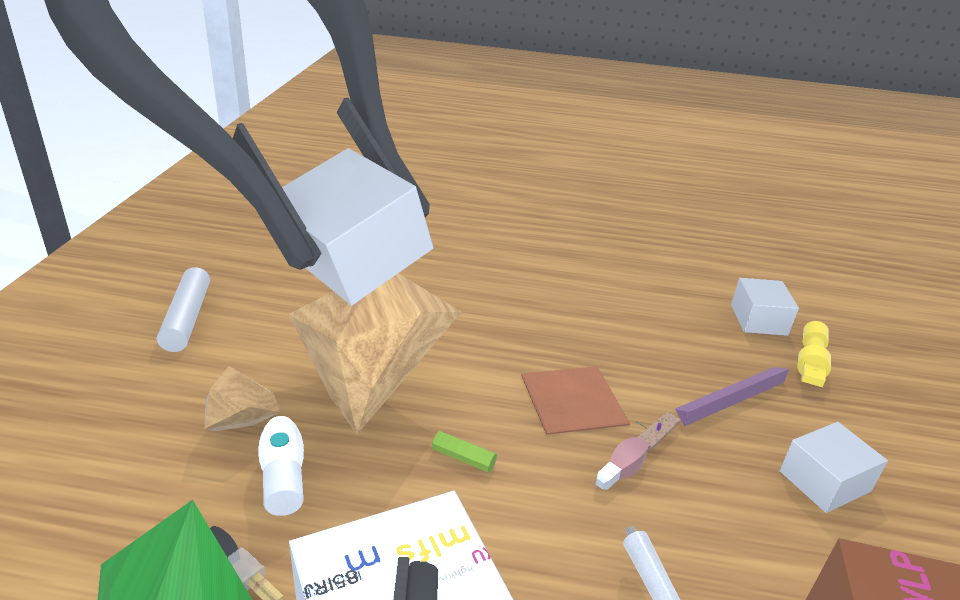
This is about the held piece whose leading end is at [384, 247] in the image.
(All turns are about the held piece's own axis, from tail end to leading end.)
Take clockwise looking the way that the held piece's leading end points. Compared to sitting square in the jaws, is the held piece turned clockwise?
Yes
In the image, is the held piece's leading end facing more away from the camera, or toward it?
Toward
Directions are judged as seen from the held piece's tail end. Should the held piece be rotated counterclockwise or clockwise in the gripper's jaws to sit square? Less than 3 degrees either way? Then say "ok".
Counterclockwise
